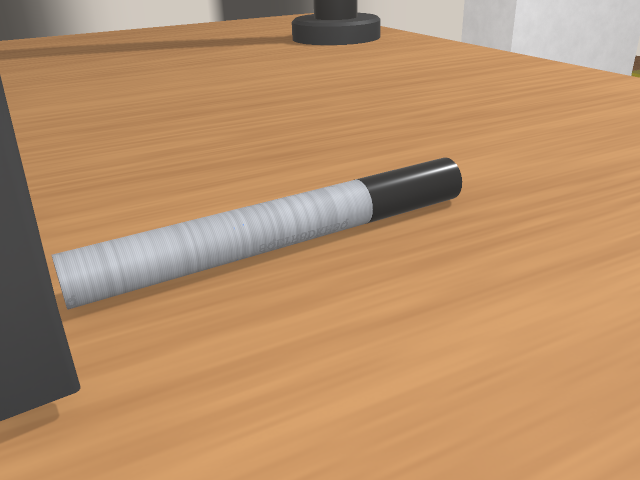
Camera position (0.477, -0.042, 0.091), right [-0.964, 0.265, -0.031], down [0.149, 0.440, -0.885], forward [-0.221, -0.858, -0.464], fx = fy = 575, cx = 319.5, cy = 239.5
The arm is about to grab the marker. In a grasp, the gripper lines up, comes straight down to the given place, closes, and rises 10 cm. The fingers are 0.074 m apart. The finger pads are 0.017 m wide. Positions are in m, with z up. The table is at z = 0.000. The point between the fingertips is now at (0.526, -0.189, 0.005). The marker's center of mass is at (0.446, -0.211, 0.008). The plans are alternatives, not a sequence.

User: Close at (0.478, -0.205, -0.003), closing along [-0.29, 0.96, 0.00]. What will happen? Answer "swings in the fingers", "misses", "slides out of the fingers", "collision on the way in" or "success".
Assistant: collision on the way in

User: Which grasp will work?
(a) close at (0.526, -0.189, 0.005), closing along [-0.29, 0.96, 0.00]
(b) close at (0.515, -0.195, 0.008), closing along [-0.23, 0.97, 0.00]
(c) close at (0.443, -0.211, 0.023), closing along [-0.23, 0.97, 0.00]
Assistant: (b)
